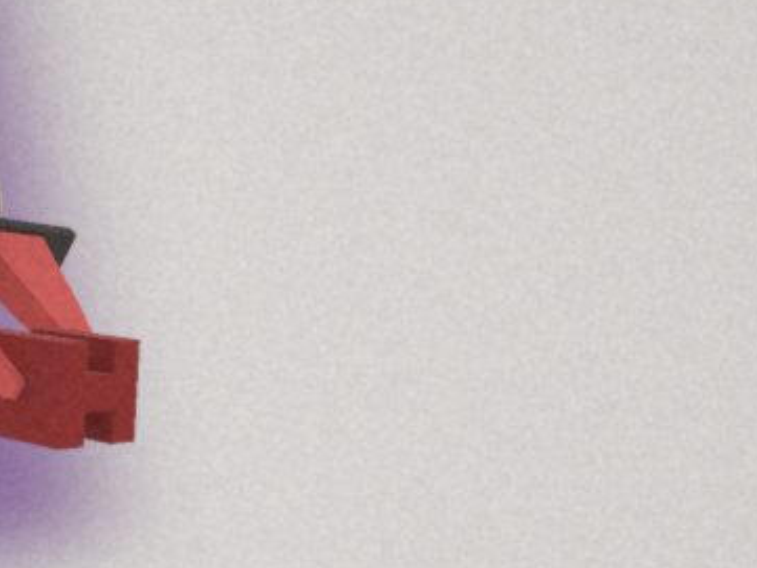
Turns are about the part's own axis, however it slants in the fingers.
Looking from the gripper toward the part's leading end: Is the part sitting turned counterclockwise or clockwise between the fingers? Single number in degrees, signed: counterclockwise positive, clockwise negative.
-4
